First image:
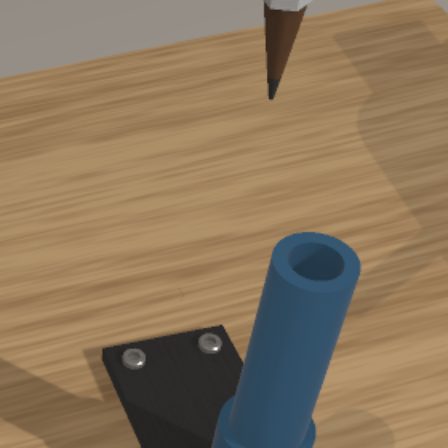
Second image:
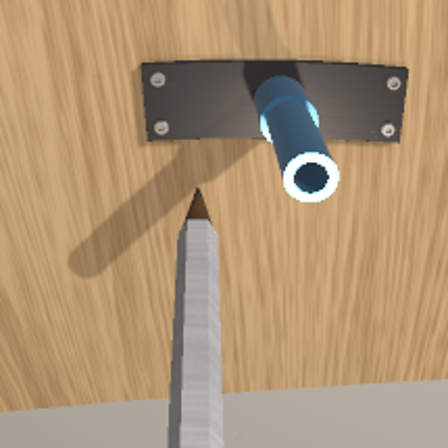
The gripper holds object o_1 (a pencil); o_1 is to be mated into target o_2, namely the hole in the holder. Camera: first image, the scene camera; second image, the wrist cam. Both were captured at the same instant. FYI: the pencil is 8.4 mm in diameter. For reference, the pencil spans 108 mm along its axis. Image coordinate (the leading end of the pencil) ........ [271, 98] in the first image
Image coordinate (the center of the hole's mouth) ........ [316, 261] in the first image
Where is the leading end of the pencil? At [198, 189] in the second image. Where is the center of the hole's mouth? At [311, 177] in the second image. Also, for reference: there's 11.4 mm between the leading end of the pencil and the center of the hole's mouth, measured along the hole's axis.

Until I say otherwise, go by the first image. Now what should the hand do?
Tilt the pencil's rear end 3° right, pivoting on its leading end. Shift the pencil 14 mm right and 26 mm towards the camera. Then push it straight in.

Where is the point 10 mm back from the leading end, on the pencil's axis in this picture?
[278, 48]

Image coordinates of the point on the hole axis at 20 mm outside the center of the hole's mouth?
[344, 165]

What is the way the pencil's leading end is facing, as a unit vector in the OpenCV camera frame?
[0.06, 0.65, 0.76]

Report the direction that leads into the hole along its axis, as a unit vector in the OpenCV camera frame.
[0.00, 0.65, 0.76]

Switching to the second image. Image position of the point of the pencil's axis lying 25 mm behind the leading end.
[197, 248]

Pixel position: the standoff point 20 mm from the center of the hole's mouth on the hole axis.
[324, 214]

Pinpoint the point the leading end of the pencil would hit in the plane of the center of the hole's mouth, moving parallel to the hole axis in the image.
[197, 169]

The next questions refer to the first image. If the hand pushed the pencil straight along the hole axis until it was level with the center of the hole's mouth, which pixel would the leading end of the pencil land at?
[259, 151]

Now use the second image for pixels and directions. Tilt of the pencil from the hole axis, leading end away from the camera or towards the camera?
Towards

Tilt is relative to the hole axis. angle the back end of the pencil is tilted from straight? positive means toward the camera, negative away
-3°

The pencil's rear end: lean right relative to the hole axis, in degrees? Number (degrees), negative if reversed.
-1

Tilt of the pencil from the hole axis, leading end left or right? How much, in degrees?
1° right
